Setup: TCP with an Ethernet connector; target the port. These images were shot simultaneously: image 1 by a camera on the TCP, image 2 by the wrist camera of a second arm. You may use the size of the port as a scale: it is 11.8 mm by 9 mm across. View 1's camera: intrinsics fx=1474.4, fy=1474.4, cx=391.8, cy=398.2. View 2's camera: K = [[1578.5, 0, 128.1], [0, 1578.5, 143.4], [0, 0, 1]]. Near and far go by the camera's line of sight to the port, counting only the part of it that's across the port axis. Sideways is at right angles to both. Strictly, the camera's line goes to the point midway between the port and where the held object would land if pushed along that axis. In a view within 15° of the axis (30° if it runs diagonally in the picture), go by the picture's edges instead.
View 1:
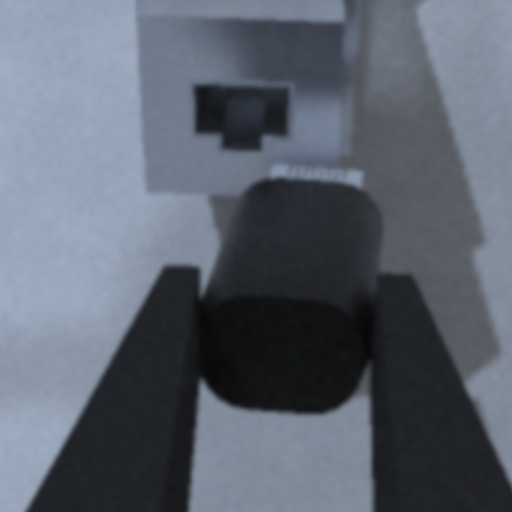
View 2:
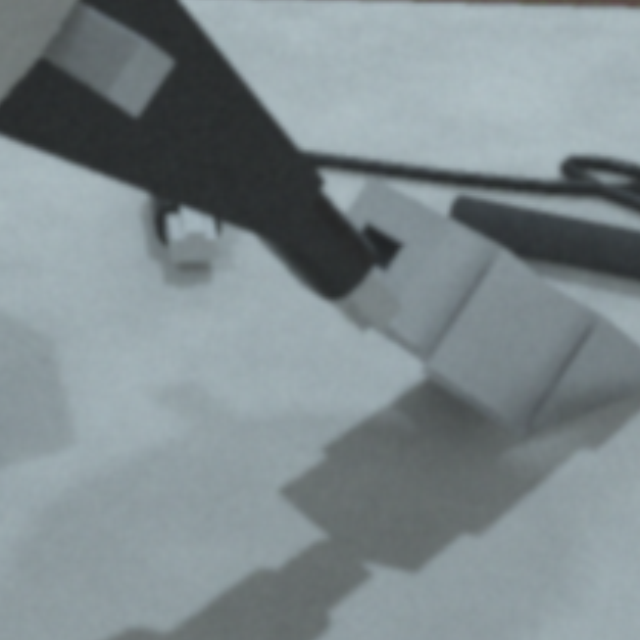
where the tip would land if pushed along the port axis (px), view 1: (317, 187)
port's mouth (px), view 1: (241, 110)
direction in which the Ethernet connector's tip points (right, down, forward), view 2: [0.58, 0.60, 0.55]
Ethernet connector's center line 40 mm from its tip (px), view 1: (288, 318)
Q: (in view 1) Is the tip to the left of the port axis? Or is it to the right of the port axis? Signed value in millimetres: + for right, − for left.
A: 10.2
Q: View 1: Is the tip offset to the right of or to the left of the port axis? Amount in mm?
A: right, 10.2 mm
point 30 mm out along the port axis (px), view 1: (229, 233)
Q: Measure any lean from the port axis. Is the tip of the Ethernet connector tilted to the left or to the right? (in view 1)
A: The tip is tilted to the right.
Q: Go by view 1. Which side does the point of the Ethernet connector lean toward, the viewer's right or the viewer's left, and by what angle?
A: The viewer's right, 5°
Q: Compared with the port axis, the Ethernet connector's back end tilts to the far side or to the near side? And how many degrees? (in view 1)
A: near side, 10°
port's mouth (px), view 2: (376, 246)
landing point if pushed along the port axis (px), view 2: (378, 310)
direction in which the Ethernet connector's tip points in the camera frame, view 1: [0.03, -0.46, 0.89]
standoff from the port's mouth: 1.1 mm
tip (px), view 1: (317, 191)
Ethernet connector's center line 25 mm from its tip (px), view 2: (309, 236)
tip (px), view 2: (375, 308)
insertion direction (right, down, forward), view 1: [-0.04, -0.61, 0.79]
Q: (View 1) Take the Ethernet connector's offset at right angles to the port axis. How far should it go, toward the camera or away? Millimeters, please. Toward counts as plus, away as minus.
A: +10.3 mm
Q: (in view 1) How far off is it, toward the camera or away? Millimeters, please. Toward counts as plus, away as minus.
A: -10.3 mm
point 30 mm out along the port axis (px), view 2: (290, 183)
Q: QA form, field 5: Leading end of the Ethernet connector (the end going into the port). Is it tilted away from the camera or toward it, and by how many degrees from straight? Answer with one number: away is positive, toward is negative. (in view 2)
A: -5°
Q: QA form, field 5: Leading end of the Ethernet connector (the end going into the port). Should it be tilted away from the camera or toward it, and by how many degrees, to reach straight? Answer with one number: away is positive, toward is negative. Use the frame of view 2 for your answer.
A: 5°
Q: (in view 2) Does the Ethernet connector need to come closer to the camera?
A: No.
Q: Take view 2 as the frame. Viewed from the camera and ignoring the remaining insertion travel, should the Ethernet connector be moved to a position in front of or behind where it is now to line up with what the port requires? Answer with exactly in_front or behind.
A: behind
